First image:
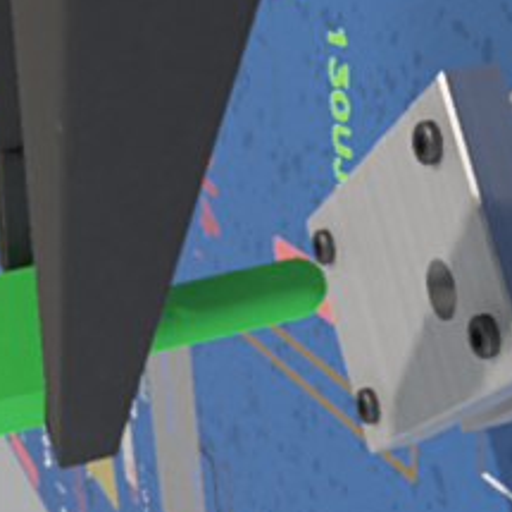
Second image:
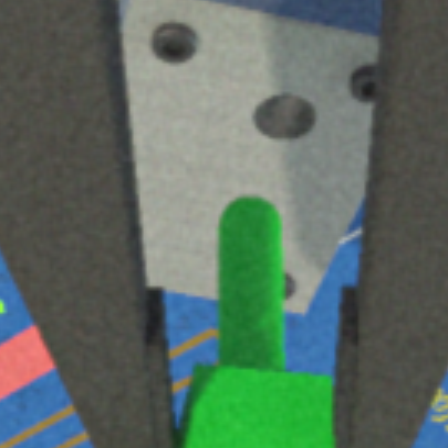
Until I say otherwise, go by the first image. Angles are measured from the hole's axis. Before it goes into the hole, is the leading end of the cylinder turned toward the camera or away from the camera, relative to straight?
toward

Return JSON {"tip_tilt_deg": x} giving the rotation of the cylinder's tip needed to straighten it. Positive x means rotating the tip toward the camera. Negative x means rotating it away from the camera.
{"tip_tilt_deg": -3}

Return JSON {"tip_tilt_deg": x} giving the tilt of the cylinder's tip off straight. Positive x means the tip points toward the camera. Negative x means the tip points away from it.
{"tip_tilt_deg": 3}

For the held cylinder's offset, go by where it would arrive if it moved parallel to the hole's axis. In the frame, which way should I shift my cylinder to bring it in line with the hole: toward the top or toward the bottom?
bottom

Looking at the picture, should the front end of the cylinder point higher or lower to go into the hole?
lower

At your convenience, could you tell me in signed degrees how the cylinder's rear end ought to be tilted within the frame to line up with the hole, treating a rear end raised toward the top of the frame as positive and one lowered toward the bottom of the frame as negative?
+2°

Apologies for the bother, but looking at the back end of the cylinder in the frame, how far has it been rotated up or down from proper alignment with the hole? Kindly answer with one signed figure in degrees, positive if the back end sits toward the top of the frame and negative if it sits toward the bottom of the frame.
-2°

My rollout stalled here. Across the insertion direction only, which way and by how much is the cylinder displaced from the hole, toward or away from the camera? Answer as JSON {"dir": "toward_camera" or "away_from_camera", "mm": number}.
{"dir": "away_from_camera", "mm": 1.5}
